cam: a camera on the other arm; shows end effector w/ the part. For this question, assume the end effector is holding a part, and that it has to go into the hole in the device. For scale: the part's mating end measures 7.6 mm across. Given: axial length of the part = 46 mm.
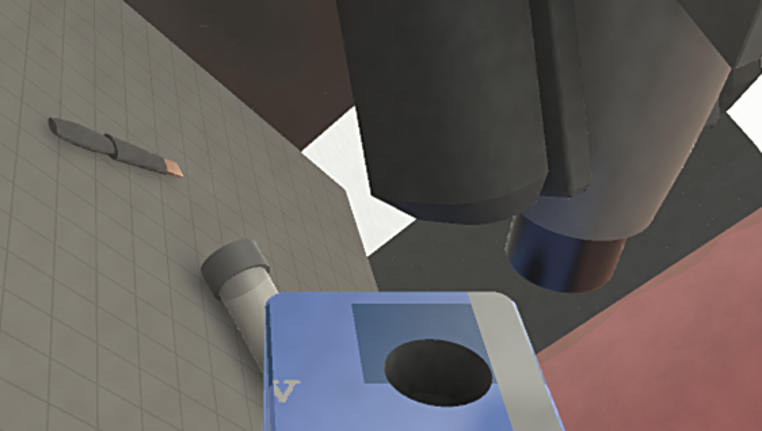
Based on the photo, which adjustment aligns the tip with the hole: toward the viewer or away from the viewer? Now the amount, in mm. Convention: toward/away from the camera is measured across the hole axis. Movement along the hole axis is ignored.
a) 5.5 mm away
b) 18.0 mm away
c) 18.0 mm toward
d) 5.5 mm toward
d
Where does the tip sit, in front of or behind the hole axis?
behind
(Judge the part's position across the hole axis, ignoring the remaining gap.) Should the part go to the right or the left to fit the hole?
It should go to the left.
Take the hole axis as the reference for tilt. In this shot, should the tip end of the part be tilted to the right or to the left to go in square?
It should be tilted to the right.
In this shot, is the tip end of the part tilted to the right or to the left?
It's tilted to the left.
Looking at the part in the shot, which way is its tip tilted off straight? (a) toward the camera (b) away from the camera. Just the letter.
b
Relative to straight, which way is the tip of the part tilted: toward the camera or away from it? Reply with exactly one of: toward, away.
away
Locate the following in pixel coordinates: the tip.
(558, 260)
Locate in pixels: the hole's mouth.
(437, 371)
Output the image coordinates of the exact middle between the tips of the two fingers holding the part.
(580, 158)
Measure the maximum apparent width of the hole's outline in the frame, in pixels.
109
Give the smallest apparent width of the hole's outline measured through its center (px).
66
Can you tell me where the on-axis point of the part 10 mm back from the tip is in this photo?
(598, 137)
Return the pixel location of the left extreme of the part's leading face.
(504, 249)
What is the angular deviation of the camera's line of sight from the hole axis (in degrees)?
52
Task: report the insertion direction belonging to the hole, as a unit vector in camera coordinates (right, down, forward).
[0.00, 0.80, 0.60]
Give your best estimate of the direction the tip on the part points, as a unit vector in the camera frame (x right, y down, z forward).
[-0.04, 0.75, 0.67]
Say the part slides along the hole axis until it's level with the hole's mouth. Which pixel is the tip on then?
(538, 345)
